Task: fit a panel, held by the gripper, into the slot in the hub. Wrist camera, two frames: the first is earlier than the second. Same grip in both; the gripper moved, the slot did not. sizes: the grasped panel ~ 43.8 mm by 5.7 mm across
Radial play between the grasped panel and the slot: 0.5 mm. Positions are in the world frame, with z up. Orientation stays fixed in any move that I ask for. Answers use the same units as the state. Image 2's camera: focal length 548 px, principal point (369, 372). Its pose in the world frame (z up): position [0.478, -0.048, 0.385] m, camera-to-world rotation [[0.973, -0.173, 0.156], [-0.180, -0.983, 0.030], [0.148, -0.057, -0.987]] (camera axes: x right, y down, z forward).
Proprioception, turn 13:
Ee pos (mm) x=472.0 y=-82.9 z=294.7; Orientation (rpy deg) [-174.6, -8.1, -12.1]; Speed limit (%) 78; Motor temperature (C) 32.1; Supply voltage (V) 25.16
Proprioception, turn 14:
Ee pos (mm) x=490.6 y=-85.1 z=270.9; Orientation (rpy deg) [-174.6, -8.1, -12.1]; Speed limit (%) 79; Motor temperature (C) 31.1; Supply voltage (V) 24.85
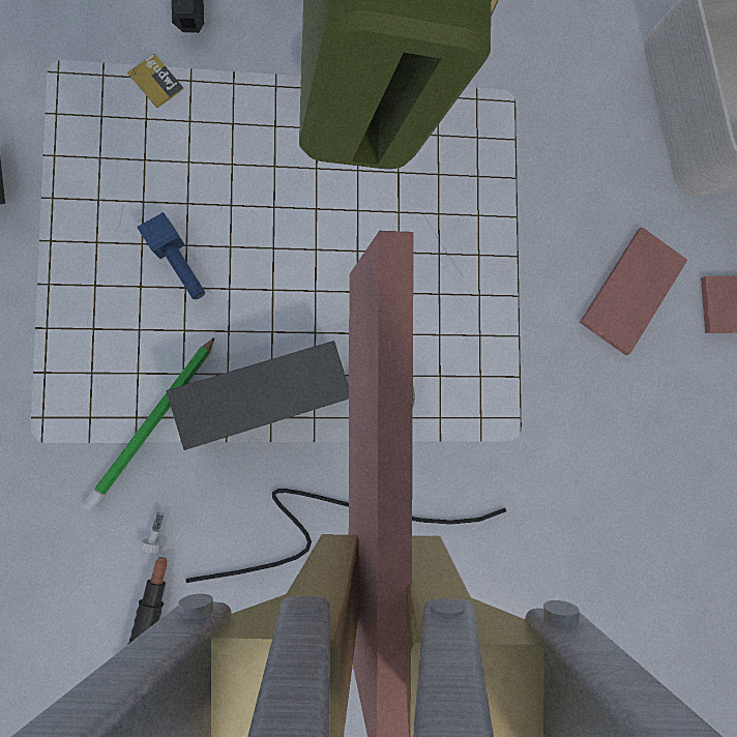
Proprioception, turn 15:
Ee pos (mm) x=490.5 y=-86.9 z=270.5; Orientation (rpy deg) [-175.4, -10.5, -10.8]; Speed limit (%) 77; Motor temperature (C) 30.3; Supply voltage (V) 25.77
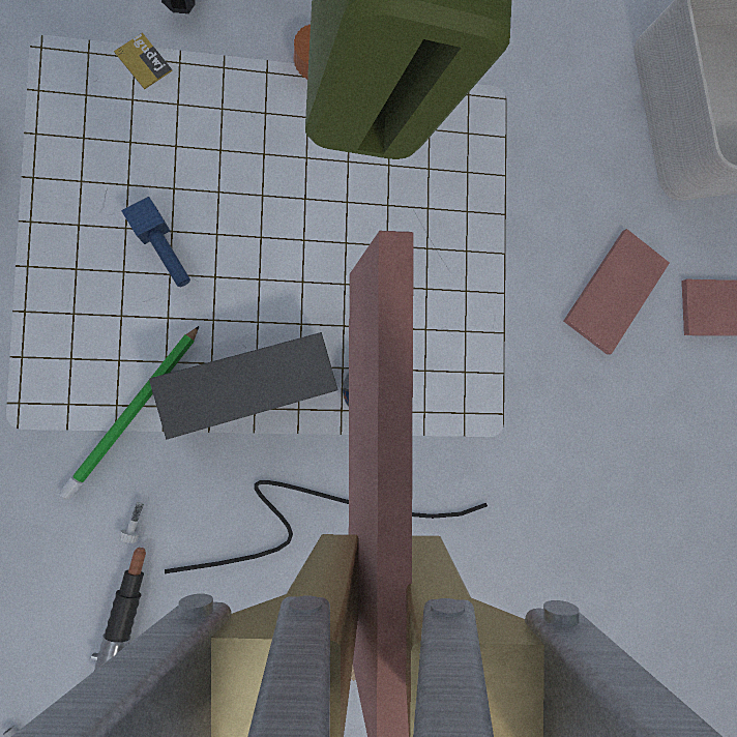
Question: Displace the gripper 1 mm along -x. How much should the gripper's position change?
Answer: x=-1.0 y=0.0 z=0.0

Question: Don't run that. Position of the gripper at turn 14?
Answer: x=490.6 y=-85.1 z=270.9
